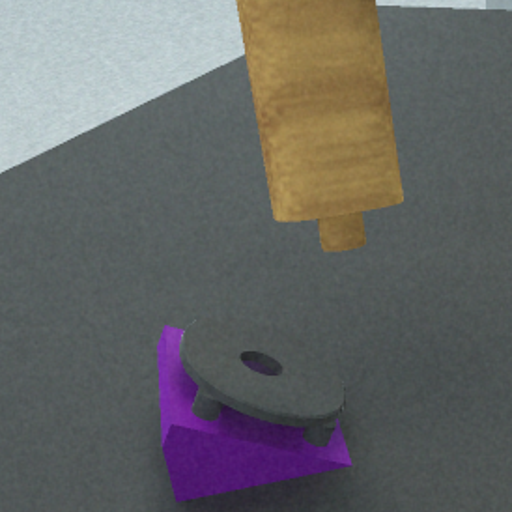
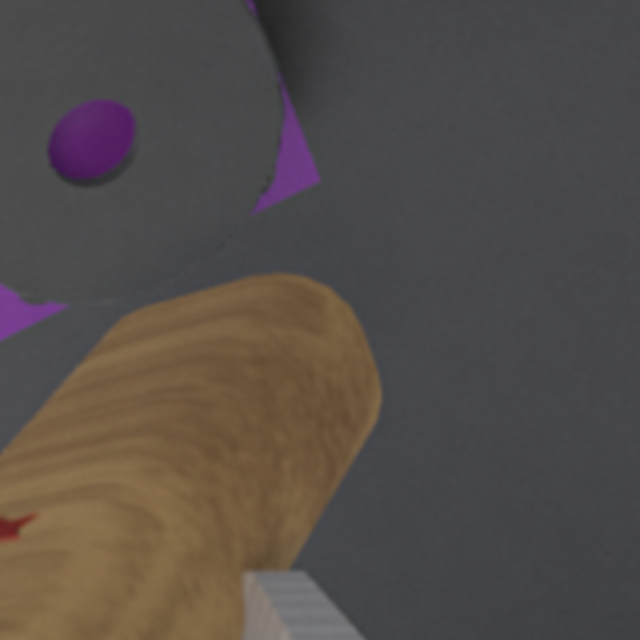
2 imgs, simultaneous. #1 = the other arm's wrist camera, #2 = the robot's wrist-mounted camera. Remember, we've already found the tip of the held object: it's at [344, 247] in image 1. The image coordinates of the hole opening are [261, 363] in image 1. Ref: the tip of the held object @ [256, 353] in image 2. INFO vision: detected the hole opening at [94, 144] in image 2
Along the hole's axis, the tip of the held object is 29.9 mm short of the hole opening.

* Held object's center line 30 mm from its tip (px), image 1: [315, 65]
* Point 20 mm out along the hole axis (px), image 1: [299, 270]
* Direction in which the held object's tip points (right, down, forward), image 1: [0.13, 0.95, 0.27]
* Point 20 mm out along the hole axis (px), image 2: [150, 232]
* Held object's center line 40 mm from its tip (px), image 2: [90, 580]
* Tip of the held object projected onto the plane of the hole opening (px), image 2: [160, 208]
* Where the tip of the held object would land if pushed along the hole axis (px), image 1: [283, 392]

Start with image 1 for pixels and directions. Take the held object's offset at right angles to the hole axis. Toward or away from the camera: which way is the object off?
Toward the camera

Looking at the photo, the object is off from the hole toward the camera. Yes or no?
Yes

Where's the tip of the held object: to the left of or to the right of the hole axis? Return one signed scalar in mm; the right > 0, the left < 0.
6

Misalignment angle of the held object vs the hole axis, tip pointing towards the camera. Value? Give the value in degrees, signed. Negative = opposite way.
9

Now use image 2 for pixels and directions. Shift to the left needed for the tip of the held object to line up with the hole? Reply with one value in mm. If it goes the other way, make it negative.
7

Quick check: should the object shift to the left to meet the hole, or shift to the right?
It should shift to the left.

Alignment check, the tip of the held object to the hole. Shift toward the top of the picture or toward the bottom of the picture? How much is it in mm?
Up, 6 mm

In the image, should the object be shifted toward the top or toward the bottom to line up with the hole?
Toward the top
